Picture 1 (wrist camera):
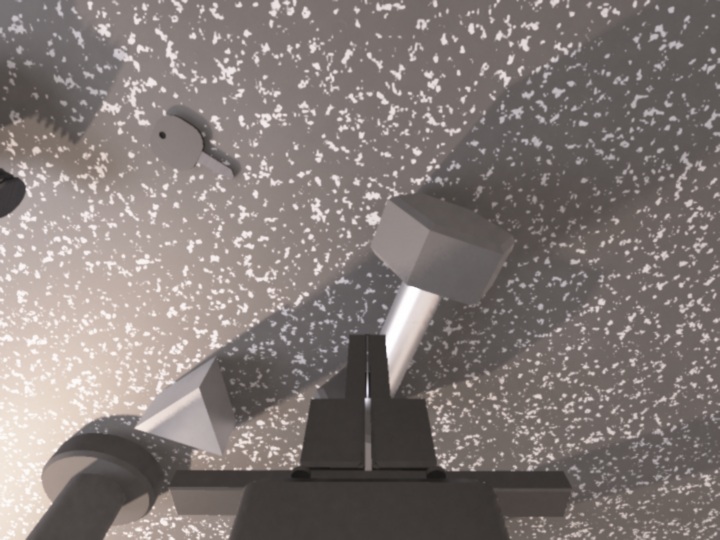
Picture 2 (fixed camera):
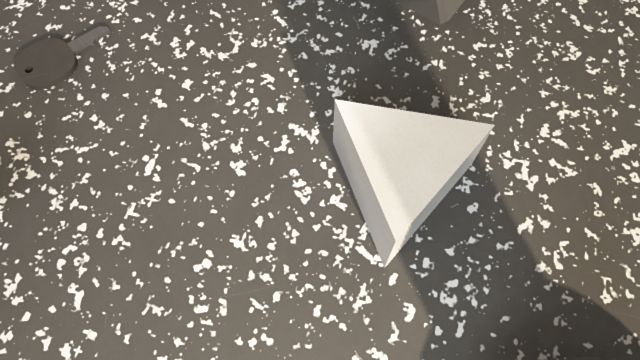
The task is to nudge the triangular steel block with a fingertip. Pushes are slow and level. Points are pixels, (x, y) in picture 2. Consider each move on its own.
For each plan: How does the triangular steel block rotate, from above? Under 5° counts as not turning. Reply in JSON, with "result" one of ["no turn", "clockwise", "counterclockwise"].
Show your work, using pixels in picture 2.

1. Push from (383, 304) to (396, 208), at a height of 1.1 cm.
Center of mass: (401, 171)
The line of the push goes through the center of mass.
That leaves almost no lever to turn it.
Answer: {"result": "no turn"}

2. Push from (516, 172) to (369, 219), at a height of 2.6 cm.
Center of mass: (401, 171)
Looking along the push, its line passes 1.9 cm left of the center of mass.
Pushing on the left turns it clockwise.
Answer: {"result": "clockwise"}

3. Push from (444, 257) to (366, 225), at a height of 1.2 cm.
Center of mass: (401, 171)
Looking along the push, its line passes 2.6 cm left of the center of mass.
Pushing on the left turns it clockwise.
Answer: {"result": "clockwise"}

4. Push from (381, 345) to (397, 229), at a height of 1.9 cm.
Center of mass: (401, 171)
Looking along the push, its line passes 0.1 cm right of the center of mass.
That leaves almost no lever to turn it.
Answer: {"result": "no turn"}
